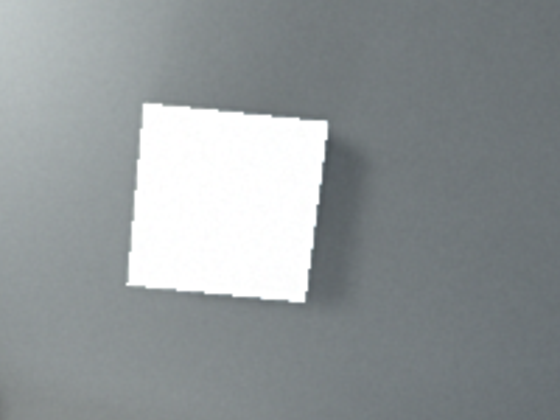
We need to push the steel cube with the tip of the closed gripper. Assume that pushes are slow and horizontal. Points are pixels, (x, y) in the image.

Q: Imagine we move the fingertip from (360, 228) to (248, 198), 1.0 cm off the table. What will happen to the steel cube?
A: It slides along with almost no turn.
